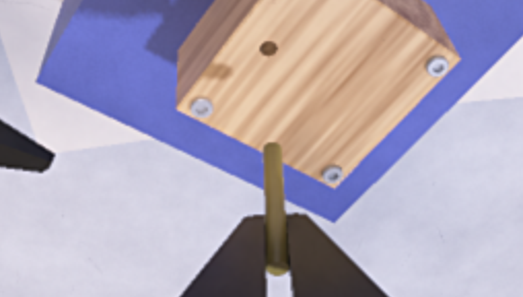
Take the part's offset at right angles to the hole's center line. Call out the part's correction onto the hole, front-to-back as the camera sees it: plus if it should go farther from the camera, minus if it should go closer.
-8.7 mm
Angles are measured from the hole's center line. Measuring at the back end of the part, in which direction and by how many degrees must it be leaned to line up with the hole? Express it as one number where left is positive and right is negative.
-3°
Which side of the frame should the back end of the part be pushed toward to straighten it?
Right
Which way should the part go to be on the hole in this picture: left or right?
right
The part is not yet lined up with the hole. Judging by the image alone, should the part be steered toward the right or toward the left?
Toward the right
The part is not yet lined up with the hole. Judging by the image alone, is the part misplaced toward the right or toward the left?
Toward the left
